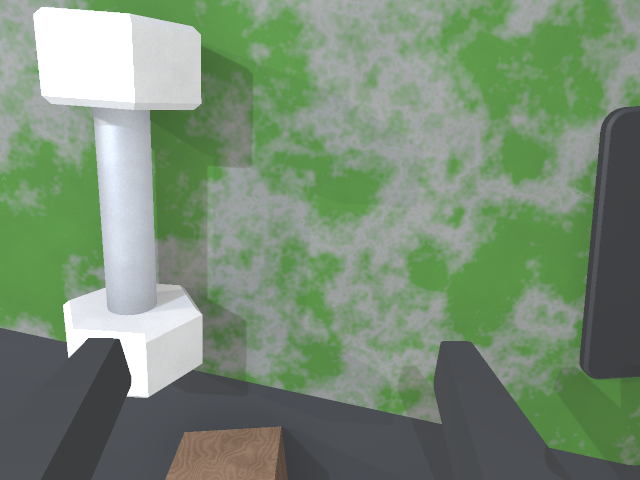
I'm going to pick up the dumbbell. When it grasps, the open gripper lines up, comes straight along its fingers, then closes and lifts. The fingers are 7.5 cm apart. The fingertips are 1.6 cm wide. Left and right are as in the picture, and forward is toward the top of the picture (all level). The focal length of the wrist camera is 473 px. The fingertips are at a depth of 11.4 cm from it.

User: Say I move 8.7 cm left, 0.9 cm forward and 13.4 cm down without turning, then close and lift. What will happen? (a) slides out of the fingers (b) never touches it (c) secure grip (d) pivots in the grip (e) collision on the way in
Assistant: c
